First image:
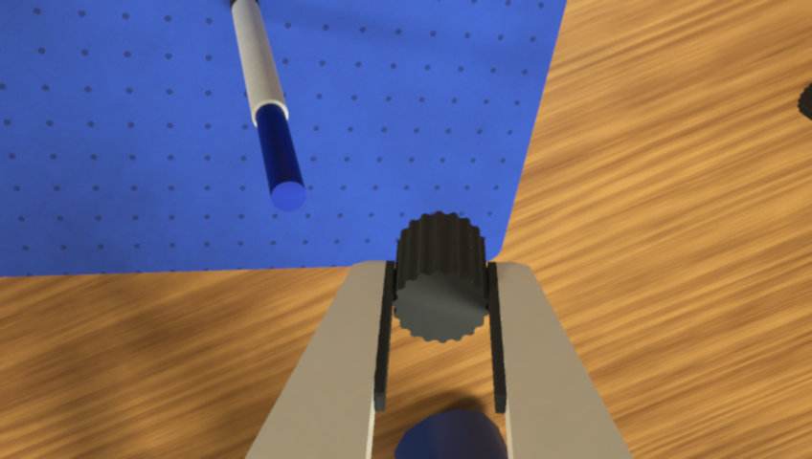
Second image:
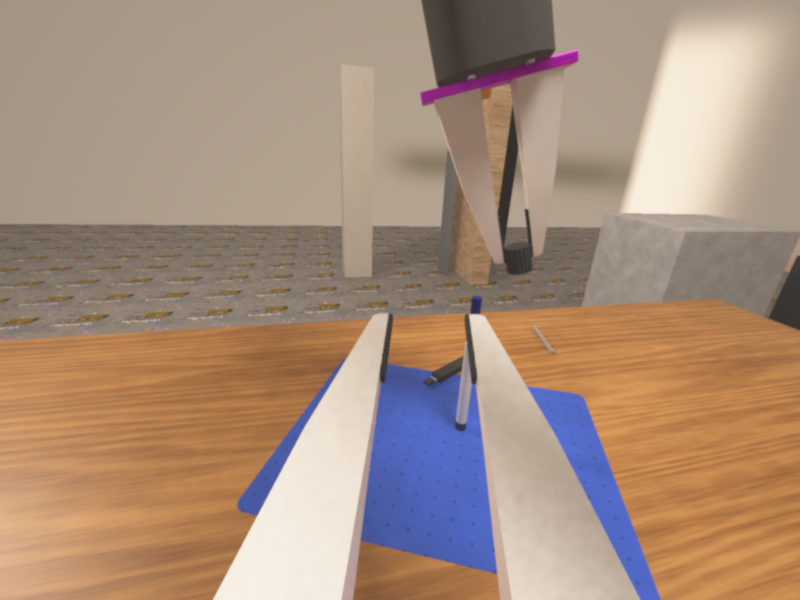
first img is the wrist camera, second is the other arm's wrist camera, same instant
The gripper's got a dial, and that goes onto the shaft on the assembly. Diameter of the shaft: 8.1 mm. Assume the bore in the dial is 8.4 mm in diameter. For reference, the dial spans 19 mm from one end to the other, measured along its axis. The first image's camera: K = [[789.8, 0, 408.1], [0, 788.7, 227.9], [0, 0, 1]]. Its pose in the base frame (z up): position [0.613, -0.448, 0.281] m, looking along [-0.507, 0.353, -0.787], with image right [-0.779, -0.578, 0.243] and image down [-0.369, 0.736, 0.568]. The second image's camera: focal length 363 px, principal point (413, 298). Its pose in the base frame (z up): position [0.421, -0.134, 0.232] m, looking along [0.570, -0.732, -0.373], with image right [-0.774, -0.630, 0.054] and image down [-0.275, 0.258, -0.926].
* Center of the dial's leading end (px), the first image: (441, 246)
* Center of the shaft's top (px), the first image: (288, 196)
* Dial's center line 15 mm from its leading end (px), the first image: (440, 293)
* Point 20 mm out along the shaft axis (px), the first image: (300, 248)
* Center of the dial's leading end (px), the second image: (519, 270)
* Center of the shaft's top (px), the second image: (477, 297)
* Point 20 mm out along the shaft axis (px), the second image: (480, 273)
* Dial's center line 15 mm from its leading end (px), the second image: (517, 251)
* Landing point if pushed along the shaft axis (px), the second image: (514, 300)
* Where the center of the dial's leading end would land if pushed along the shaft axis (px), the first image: (412, 185)

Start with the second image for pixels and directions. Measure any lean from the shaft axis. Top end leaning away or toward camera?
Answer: toward

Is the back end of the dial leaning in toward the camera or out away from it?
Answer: toward

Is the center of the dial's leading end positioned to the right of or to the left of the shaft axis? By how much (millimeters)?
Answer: Right, 28.7 mm

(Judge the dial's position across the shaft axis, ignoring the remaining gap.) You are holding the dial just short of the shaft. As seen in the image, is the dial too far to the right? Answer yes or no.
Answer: Yes

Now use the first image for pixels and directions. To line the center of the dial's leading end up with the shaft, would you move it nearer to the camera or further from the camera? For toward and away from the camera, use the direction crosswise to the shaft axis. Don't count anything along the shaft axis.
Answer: Nearer
